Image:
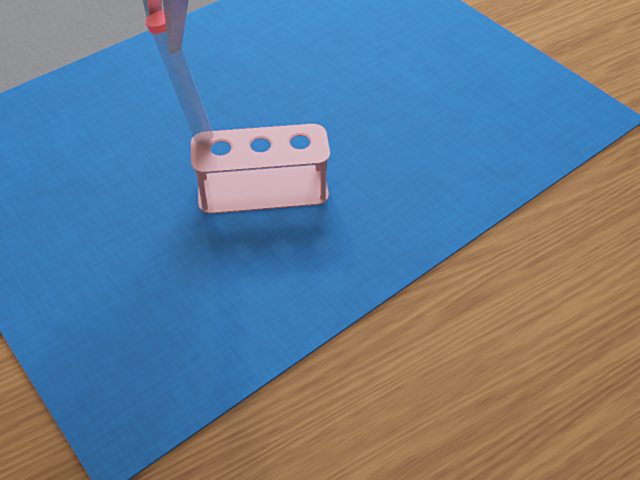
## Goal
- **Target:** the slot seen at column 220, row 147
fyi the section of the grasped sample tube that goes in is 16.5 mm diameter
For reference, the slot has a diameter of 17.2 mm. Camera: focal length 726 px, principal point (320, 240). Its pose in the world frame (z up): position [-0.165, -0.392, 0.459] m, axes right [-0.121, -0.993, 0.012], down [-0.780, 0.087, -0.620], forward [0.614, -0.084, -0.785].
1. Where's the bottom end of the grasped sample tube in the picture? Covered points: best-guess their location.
(204, 138)
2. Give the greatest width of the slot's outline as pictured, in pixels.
21 px
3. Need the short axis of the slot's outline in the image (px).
15 px
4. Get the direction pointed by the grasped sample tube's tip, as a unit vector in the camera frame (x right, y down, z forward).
[0.17, 0.65, 0.74]
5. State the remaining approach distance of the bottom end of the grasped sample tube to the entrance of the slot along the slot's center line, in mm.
4 mm
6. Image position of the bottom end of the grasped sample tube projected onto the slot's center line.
(220, 144)
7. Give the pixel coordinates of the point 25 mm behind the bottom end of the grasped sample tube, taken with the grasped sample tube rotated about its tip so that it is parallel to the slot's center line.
(200, 114)
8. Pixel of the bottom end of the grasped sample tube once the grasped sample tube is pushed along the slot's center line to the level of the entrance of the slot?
(204, 141)
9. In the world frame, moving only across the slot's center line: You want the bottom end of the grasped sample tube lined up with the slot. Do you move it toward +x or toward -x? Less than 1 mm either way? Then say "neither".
-x
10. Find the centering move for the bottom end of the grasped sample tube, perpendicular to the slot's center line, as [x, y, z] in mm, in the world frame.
[-8.4, -12.7, 0.0]
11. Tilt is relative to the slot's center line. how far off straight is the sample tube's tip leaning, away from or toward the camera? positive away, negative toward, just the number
-5°
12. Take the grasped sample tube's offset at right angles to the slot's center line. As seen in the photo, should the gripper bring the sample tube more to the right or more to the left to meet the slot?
It should bring it more to the right.
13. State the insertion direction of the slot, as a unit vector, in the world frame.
[0.00, 0.00, -1.00]
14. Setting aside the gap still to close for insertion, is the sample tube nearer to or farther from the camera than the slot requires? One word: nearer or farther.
farther
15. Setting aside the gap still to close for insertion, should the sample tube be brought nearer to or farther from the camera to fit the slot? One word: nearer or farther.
nearer
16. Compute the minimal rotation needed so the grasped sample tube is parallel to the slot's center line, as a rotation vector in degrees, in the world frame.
[10, -4, 0]
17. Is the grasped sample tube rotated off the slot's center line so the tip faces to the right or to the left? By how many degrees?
Right, 10°
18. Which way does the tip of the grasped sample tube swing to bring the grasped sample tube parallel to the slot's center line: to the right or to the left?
Left
